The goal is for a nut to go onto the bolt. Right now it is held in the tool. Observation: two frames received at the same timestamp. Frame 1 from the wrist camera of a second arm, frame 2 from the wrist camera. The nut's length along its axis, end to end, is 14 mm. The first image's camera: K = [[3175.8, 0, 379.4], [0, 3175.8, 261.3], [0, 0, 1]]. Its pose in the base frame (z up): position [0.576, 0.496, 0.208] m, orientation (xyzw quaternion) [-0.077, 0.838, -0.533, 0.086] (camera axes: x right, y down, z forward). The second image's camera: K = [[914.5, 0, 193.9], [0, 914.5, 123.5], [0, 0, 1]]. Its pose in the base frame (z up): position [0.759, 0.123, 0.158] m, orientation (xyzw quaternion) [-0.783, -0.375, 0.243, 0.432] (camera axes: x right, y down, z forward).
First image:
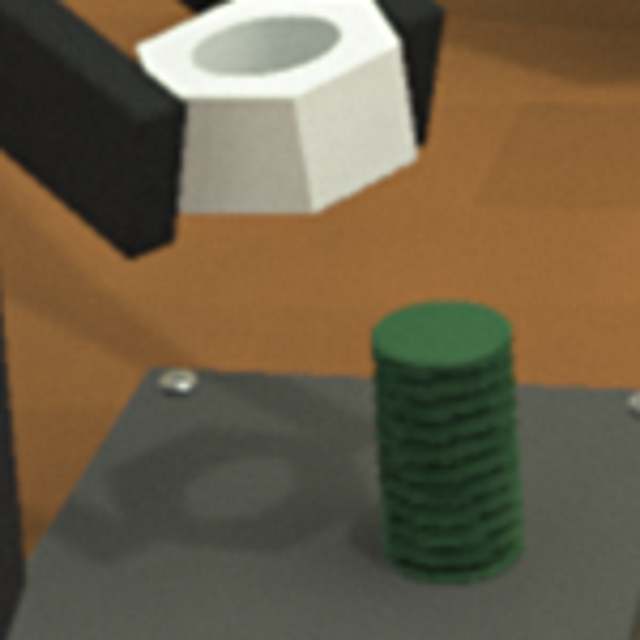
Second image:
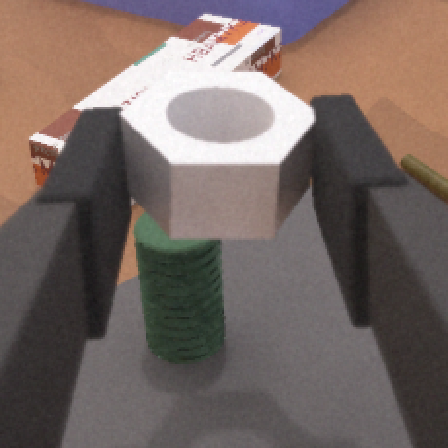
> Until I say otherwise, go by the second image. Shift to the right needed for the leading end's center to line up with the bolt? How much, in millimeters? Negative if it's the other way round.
-7.0

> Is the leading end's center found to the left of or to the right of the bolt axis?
right

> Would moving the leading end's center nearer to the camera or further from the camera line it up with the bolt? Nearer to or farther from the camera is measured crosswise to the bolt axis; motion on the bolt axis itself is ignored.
further

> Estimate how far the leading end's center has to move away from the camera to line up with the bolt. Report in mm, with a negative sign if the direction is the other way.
15.3

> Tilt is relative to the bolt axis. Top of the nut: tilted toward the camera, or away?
Toward

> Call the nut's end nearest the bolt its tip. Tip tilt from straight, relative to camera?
2° away from the camera.
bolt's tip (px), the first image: [440, 329]
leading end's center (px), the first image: [286, 160]
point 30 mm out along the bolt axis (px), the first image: [425, 69]
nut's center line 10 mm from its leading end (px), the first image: [271, 76]
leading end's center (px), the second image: [216, 187]
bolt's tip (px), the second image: [176, 224]
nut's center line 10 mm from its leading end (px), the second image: [219, 133]
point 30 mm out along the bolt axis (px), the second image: [164, 77]
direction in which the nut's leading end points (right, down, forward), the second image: [-0.03, 0.85, 0.53]
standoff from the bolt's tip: 18.0 mm
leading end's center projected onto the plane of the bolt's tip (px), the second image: [221, 276]
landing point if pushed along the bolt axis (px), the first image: [298, 311]

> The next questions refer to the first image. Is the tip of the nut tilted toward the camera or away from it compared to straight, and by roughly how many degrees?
Away from the camera, 2°

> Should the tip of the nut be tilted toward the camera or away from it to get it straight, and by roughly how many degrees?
Toward the camera, 2°
